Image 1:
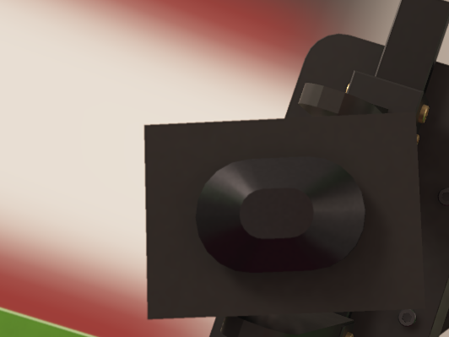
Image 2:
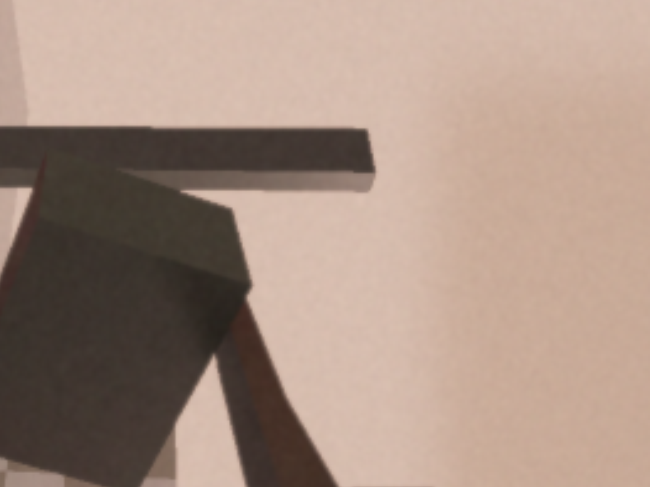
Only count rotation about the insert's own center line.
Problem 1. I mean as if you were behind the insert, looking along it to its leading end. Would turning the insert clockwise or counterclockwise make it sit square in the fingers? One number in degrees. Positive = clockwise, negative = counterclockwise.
-21
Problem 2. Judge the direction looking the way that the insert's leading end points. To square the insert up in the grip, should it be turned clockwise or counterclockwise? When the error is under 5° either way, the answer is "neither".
Counterclockwise
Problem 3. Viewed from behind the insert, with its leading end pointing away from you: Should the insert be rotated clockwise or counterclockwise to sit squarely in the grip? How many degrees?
21° counterclockwise
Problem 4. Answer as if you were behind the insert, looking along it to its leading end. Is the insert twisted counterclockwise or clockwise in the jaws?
Clockwise
